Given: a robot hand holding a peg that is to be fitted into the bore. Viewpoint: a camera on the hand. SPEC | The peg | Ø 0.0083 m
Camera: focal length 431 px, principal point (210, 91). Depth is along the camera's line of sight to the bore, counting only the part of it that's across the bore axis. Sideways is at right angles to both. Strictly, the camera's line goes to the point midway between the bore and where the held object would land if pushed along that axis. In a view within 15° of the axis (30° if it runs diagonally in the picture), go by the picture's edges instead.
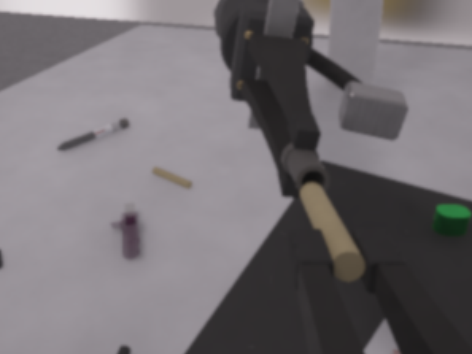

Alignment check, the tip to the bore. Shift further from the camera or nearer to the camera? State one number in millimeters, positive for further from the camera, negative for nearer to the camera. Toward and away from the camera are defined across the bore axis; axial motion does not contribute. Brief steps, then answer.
Tip at (311, 193), bore at (313, 181)
Gap along the axis ≈ 0.9 mm
Pushed straight in, it lands at (311, 192)
Its miss has a component of 9.1 px further from the camera
Scale that way ≈ 2.53 px/mm
Offset = 9.1 / 2.53 = 3.6 mm
Final answer: -3.6
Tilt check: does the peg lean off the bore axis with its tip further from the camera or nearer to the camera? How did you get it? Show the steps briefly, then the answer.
If it were straight, the peg would be seen about 29° from end-on
It's seen about 25° from end-on
Its tail end leans 29 - 25 = 4° nearer to the camera, so its tip points further from the camera
Final answer: Further
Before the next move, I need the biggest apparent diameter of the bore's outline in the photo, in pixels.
24
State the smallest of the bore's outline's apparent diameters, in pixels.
22
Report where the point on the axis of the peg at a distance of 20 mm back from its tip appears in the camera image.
(324, 218)
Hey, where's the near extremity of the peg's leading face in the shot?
(306, 184)
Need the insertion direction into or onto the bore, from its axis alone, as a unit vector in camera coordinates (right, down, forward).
[-0.01, -0.21, 0.98]
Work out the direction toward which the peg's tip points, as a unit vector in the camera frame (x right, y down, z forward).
[0.03, -0.16, 0.99]
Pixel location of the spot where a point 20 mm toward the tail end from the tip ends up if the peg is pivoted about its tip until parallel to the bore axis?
(326, 221)
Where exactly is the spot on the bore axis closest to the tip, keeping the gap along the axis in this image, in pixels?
(313, 182)
